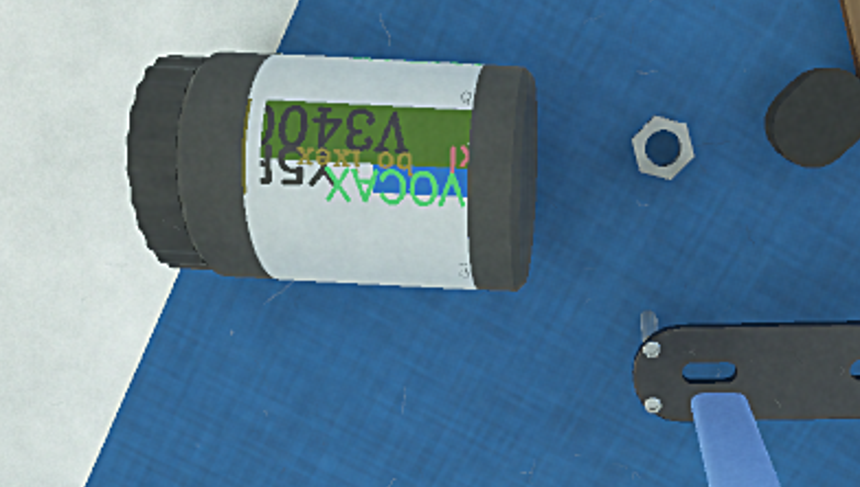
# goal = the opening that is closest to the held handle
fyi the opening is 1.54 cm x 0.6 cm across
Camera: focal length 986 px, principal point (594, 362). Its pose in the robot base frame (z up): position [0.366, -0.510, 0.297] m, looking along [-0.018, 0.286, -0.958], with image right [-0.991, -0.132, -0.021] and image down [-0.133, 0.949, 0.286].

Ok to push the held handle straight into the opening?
Yes. It's lined up and straight, so guide it straight in.
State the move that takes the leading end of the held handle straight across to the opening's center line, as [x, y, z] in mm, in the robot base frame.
[0.0, 0.0, 0.0]
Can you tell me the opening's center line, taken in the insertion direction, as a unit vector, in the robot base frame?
[0.00, 0.00, -1.00]
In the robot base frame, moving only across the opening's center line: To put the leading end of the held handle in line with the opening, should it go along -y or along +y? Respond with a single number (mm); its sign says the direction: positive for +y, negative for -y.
0.0
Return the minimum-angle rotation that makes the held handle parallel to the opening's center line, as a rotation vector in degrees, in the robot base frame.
[0, 0, 0]
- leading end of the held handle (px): (717, 397)
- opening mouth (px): (709, 373)
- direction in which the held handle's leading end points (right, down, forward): [0.02, -0.29, 0.96]
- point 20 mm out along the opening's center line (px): (716, 396)
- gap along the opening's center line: 21.4 mm
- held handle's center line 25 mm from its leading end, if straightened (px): (727, 432)
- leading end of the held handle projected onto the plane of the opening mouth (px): (709, 373)
